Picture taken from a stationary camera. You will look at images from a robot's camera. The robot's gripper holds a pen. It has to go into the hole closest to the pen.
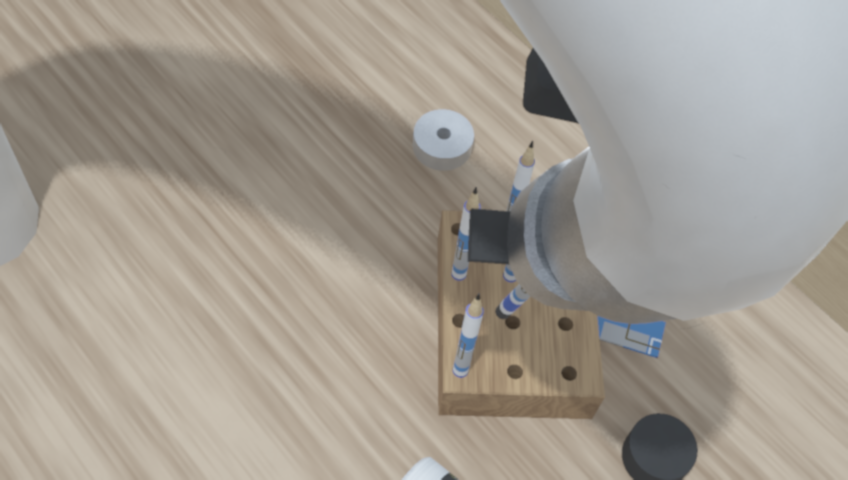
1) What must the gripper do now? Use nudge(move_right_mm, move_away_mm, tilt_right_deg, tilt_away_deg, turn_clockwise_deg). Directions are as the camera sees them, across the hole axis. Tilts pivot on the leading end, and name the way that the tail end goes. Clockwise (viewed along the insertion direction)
nudge(7.9, 2.7, -9, 11, 0)
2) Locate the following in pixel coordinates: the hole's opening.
[512, 322]
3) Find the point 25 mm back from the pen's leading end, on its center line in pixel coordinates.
[512, 302]
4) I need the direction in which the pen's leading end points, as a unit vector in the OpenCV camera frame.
[-0.16, 0.30, 0.94]
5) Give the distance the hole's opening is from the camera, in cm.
63.5 cm
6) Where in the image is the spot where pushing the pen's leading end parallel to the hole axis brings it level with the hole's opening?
[499, 322]
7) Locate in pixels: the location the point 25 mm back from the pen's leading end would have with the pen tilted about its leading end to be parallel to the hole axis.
[507, 293]
